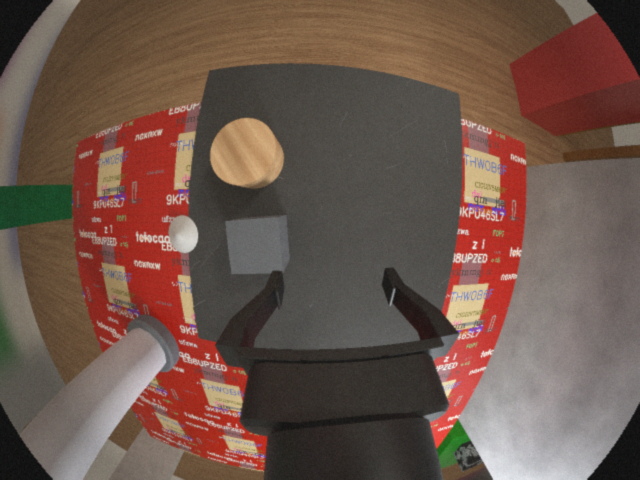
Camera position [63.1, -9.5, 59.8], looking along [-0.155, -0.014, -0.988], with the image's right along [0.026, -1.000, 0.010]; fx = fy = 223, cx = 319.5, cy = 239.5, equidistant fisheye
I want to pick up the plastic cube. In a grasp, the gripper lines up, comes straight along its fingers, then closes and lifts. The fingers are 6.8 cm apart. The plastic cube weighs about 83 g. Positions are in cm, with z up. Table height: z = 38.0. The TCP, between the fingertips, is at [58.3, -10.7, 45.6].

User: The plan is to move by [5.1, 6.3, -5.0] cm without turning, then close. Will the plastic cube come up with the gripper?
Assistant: No

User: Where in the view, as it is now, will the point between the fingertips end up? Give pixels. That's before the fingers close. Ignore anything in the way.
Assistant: [259, 200]

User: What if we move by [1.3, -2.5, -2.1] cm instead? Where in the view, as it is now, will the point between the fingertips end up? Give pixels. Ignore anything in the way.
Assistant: [366, 253]
